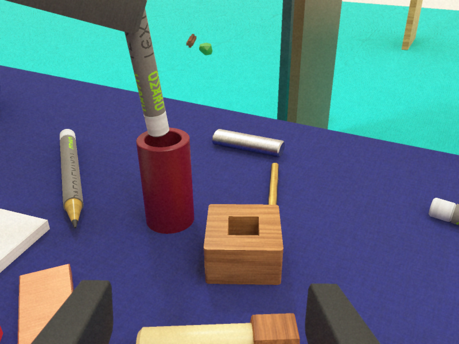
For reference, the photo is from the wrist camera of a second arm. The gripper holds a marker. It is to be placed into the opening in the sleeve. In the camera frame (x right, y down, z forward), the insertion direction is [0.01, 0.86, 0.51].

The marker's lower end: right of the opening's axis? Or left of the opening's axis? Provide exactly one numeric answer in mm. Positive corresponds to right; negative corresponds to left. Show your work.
Lower end at (158, 132), opening at (162, 138)
Gap along the axis ≈ 2.3 mm
Pushed straight in, it lands at (159, 136)
Its miss has a component of 3.4 px left
Scale that way ≈ 1.92 px/mm
Offset = 3.4 / 1.92 = 1.8 mm
So: -1.8
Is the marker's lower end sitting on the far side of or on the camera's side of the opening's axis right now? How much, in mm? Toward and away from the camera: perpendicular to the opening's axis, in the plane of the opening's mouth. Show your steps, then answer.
Lower end at (158, 132), opening at (162, 138)
Gap along the axis ≈ 2.3 mm
Pushed straight in, it lands at (159, 136)
Its miss has a component of 2.5 px away from the camera
Scale that way ≈ 0.83 px/mm
Offset = 2.5 / 0.83 = 3.0 mm
So: Far side, 3.0 mm
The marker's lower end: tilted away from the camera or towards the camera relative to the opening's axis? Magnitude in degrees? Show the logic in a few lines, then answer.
Lower end at (158, 132)
50 mm back along its center line: (138, 39)
If it were straight, that would be at (149, 36)
The difference has a component of 1.6 px towards the camera
At about 0.53 px/mm, that's 1.6 / 0.53 = 3.0 mm
Its tail end leans asin(3.0 / 50) = 3° that way, so its lower end points away from the camera
So: Away, 3°
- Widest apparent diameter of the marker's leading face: 18 px
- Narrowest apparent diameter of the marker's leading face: 8 px
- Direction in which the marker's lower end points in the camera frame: [0.10, 0.81, 0.57]
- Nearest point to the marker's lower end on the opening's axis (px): (162, 134)
